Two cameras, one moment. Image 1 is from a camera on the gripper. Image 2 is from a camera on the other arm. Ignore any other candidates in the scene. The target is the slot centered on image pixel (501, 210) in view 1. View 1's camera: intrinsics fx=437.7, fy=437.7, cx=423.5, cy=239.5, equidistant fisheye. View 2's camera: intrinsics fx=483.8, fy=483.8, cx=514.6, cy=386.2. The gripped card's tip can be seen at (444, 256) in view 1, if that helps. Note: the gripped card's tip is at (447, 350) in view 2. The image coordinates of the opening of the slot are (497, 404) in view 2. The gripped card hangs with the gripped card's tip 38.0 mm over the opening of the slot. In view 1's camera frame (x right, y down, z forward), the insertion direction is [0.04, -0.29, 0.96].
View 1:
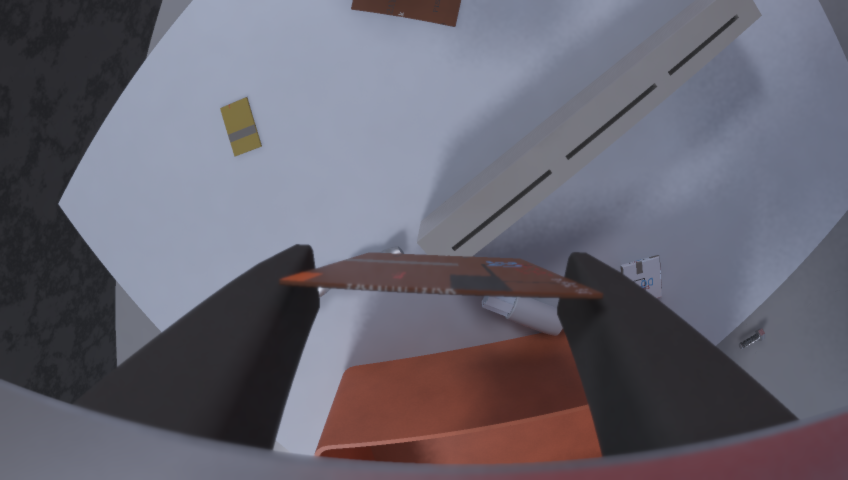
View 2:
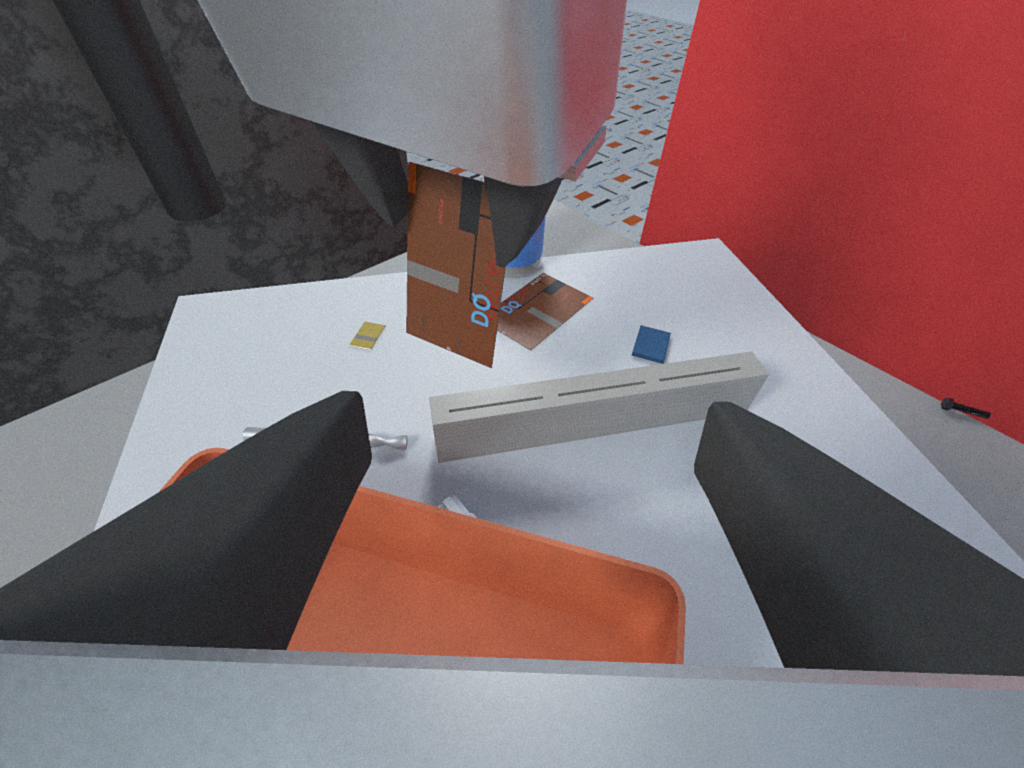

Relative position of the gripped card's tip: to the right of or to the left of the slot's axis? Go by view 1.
left
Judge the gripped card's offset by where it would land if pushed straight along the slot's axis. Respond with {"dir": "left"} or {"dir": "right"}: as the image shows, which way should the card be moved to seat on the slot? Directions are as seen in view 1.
{"dir": "right"}
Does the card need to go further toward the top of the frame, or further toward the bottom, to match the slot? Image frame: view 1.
Further toward the top
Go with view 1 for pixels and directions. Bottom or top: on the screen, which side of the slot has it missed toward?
bottom
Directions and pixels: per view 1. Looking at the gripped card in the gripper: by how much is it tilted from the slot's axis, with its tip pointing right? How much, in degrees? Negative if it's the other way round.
0.9
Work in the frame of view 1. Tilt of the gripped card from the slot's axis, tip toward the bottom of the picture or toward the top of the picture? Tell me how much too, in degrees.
15.1 degrees down
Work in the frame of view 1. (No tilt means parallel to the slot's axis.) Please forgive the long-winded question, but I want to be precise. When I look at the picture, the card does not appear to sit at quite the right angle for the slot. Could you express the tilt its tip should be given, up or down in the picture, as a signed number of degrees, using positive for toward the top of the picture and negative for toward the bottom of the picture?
+15.1°
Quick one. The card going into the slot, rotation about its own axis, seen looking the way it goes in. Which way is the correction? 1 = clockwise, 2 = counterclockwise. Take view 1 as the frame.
2
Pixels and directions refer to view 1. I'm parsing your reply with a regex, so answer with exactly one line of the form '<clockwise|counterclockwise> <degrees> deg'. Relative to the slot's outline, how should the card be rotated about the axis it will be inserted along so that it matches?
counterclockwise 42.1 deg
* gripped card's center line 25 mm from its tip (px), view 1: (444, 262)
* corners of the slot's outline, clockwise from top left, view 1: (451, 247), (549, 169), (552, 173), (454, 251)
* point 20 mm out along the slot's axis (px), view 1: (508, 221)
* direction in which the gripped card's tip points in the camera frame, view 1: [0.06, -0.03, 1.00]
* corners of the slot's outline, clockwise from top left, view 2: (449, 409), (542, 395), (543, 398), (449, 412)
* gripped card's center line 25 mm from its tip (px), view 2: (450, 306)
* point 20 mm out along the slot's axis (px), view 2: (497, 380)
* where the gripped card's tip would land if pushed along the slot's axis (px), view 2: (452, 397)
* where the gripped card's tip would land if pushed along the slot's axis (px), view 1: (444, 228)
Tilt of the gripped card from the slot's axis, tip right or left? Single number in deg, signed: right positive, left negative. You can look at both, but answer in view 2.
-7.5
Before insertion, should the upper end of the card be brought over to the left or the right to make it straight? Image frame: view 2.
left
